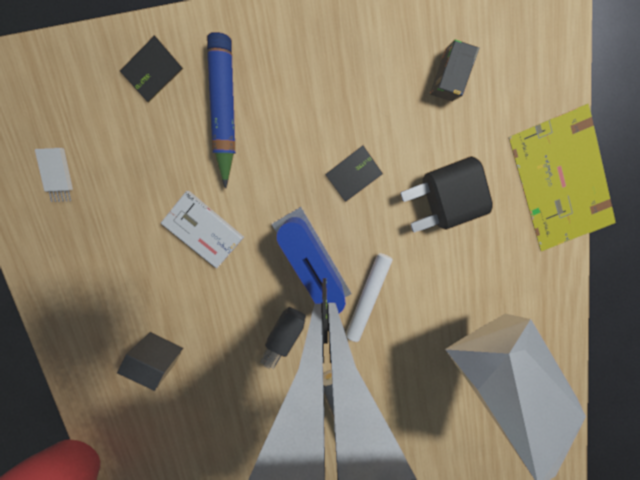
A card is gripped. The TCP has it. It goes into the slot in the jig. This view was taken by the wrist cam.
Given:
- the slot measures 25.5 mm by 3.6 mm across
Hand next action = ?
Tilt the card's rear end 3 degrees away from the camera, pivoting on its leading end. Turn it 28 degrees counterclockwise, as seen from its rear end. Move the card 6.2 mm left and 8.7 mm towards the camera. Then push it straight in.
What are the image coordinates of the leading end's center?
(325, 297)
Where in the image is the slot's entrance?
(314, 275)
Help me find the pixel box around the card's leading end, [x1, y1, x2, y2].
[322, 277, 327, 317]
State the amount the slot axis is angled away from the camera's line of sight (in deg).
19
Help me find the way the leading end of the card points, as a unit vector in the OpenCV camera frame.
[0.02, -0.16, 0.99]
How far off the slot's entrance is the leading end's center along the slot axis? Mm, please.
14.9 mm
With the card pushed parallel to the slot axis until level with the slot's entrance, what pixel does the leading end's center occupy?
(324, 288)
